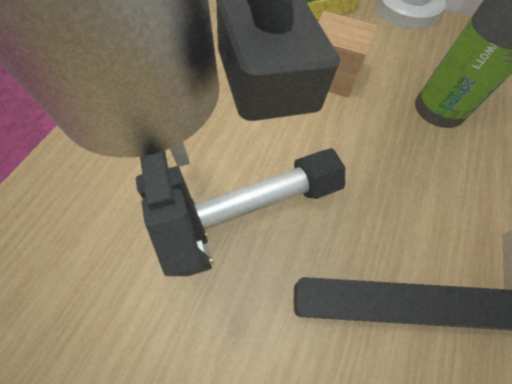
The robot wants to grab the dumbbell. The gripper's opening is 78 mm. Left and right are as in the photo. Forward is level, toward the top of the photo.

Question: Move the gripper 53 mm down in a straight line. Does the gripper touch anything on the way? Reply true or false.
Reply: true
